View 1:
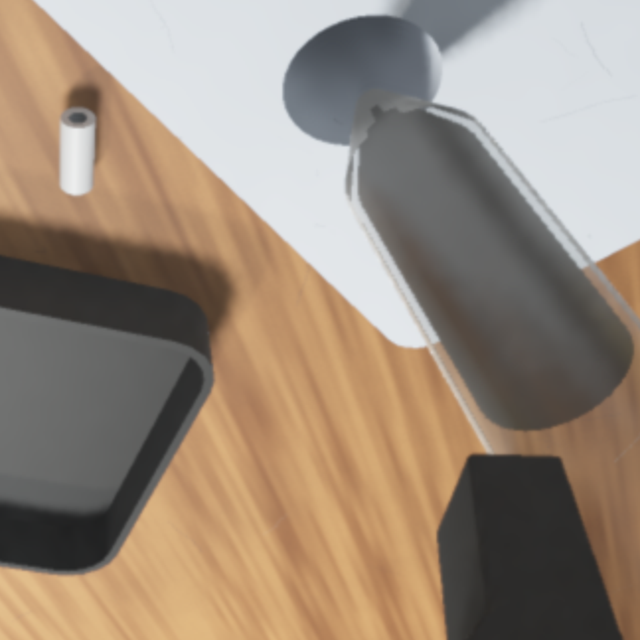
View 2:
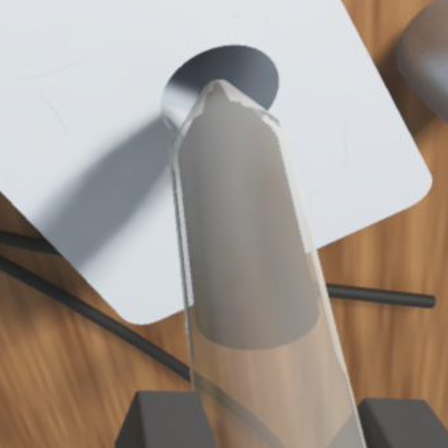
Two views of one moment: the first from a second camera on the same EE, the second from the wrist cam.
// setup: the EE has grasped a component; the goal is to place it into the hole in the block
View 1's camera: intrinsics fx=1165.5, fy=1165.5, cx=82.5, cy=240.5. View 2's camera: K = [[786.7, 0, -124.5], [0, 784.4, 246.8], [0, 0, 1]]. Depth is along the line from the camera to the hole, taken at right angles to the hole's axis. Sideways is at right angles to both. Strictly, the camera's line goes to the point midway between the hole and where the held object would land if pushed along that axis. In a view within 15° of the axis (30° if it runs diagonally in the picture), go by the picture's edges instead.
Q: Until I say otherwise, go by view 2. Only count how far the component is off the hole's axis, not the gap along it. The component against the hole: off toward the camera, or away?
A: toward the camera
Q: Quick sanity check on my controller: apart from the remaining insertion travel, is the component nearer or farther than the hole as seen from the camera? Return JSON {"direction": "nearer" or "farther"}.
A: {"direction": "nearer"}
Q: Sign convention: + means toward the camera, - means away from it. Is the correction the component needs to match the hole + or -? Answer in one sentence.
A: The correction is -.
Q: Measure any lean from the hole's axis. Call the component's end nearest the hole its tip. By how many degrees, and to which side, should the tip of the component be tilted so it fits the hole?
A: 10° to the left
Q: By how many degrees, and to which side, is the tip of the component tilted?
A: 10° to the right
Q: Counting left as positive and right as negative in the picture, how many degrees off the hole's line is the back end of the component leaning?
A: 10°
